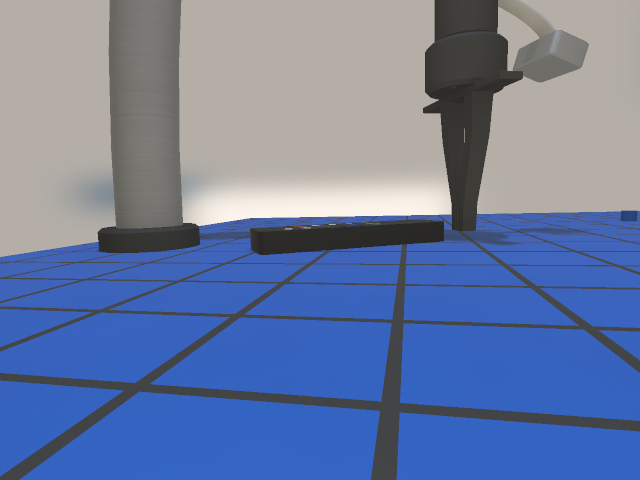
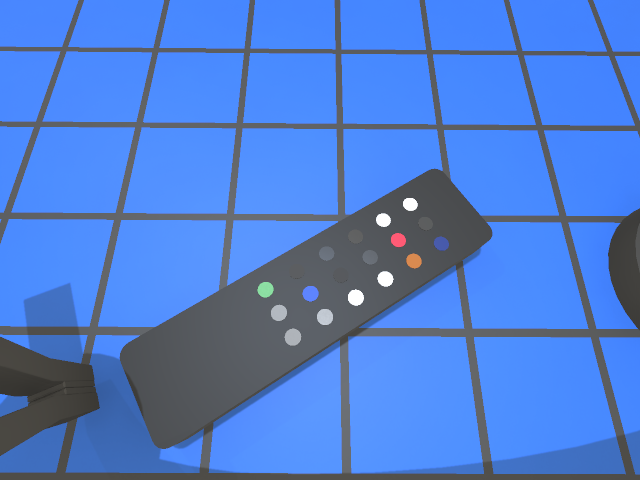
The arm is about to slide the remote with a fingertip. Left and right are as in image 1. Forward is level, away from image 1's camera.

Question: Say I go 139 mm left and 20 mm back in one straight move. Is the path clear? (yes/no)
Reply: no
